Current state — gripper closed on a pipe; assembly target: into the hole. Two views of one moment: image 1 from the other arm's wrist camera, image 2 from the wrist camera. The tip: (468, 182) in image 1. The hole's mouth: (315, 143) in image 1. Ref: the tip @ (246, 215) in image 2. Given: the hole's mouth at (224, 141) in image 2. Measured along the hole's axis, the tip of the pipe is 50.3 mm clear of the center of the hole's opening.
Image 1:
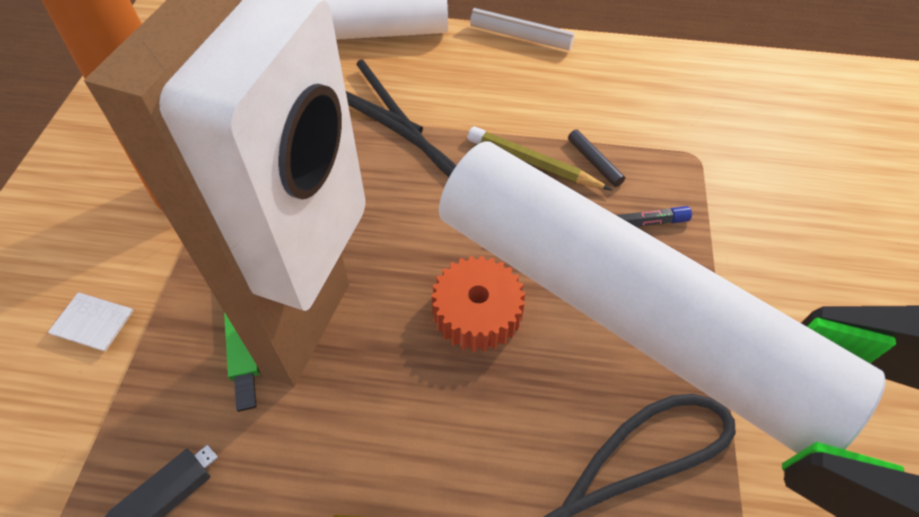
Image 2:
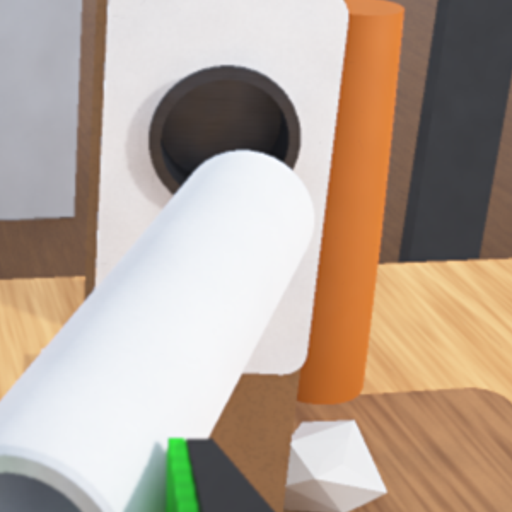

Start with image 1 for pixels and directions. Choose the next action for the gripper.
Tilt the pipe's back end 15 degrees up in the image and 12 degrees farther from the camera, pivoting on its tip. Then slide it straight in.
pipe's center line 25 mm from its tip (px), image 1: (537, 226)
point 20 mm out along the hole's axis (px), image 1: (374, 159)
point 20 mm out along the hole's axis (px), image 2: (232, 169)
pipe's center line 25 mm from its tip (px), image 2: (213, 263)
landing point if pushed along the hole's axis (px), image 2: (225, 137)
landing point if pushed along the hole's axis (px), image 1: (315, 140)
